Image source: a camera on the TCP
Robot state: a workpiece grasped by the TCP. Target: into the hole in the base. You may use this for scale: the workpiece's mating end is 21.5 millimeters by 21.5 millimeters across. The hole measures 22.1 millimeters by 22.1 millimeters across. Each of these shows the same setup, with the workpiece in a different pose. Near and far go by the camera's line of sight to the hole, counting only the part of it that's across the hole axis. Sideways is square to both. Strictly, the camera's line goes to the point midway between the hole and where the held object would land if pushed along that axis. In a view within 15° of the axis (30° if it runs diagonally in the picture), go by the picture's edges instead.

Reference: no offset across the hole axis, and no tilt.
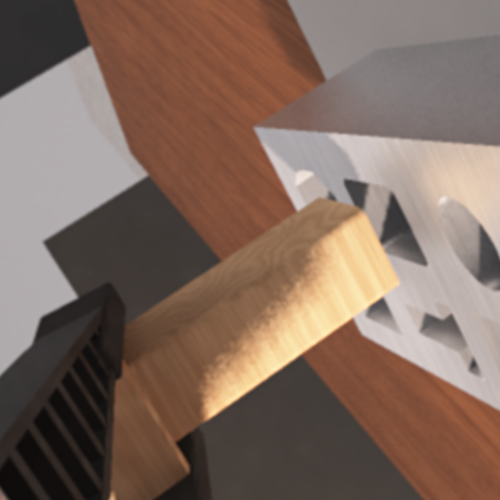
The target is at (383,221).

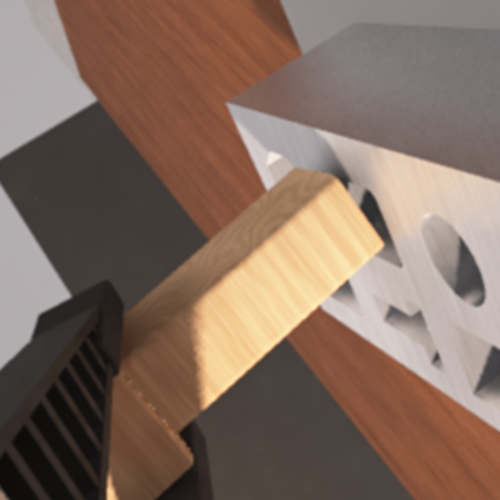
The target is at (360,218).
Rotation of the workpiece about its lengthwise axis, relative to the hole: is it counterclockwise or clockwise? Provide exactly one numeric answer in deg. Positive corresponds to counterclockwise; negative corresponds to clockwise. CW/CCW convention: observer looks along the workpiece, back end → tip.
8

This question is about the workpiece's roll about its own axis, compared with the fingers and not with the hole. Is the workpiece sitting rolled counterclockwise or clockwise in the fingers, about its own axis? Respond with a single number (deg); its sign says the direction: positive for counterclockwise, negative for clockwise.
0

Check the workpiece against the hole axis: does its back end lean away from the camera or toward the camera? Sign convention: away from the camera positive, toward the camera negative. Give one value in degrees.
4

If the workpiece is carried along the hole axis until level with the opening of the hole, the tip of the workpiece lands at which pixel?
(347,198)

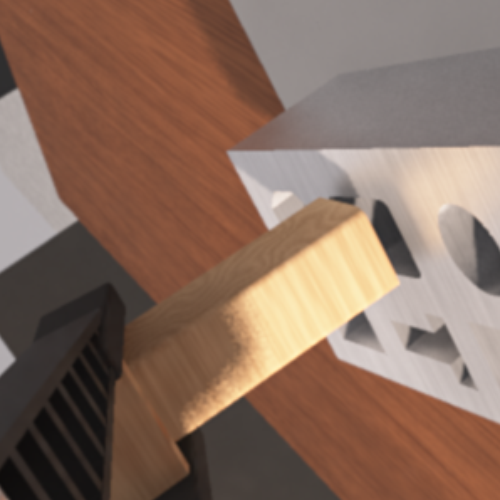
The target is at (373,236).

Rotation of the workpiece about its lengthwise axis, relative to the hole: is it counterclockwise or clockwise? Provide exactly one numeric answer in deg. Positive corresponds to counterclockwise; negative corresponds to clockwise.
0

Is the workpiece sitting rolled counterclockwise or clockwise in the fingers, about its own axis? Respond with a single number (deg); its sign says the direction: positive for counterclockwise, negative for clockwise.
0

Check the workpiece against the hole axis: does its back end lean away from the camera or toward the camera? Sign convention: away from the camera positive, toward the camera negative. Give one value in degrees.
7

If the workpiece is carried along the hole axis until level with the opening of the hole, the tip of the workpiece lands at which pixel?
(369,229)

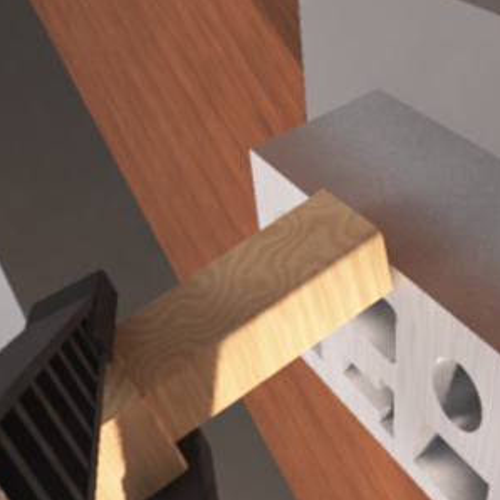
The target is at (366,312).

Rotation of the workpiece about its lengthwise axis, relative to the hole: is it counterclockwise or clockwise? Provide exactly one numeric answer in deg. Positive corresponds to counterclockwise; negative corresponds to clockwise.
2

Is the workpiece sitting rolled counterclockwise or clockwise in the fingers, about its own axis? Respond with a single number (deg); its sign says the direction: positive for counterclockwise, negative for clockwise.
-25

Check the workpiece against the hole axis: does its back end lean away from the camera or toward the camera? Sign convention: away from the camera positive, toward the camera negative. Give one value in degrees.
6

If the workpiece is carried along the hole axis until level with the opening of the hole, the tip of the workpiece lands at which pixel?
(362,235)

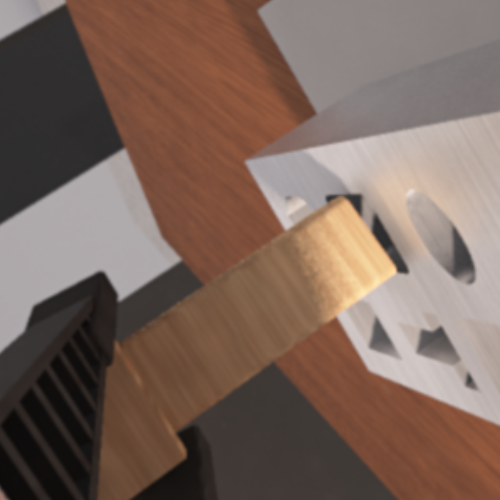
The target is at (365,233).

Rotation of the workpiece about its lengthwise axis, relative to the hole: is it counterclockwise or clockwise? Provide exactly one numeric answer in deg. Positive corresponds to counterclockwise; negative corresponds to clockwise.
12

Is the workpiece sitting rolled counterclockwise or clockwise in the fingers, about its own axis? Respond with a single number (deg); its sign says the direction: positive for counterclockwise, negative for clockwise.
21

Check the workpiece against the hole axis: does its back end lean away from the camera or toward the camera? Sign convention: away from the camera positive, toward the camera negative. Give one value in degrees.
-1

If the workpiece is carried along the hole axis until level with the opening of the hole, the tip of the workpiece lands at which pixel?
(364,232)

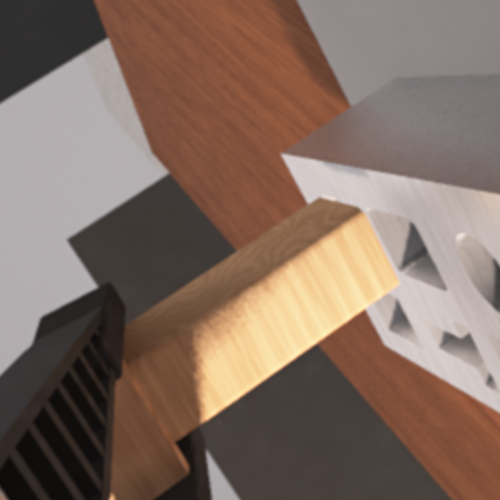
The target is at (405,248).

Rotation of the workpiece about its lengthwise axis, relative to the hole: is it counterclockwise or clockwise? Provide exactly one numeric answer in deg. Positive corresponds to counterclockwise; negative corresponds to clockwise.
0

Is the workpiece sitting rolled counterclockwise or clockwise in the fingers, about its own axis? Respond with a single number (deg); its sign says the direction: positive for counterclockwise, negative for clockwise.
0

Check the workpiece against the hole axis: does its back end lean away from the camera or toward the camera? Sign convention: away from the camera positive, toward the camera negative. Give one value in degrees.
-2

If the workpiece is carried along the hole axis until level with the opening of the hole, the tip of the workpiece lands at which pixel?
(404,206)

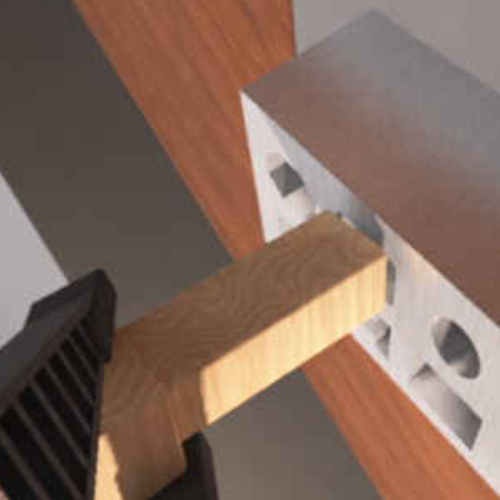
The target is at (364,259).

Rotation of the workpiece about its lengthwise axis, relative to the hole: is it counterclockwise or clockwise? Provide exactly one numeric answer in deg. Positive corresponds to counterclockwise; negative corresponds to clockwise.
10

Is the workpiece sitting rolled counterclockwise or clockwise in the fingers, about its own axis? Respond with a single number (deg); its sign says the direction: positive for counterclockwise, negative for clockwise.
-29

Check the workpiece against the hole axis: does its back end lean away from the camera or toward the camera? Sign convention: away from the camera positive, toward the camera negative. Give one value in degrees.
-9

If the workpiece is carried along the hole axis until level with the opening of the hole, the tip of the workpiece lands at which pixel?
(368,249)

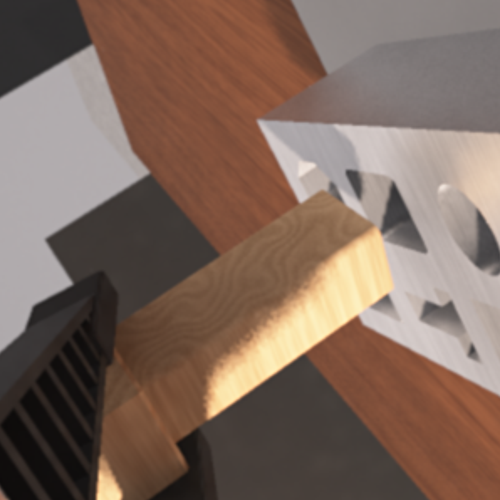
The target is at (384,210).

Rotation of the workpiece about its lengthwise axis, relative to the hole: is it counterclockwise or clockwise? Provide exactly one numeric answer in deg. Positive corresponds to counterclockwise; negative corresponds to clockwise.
-22

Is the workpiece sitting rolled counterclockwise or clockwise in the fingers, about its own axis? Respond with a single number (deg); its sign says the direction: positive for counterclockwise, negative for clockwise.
-22

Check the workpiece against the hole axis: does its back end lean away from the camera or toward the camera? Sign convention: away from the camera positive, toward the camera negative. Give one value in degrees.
0

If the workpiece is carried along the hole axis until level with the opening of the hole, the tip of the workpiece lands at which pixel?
(394,212)
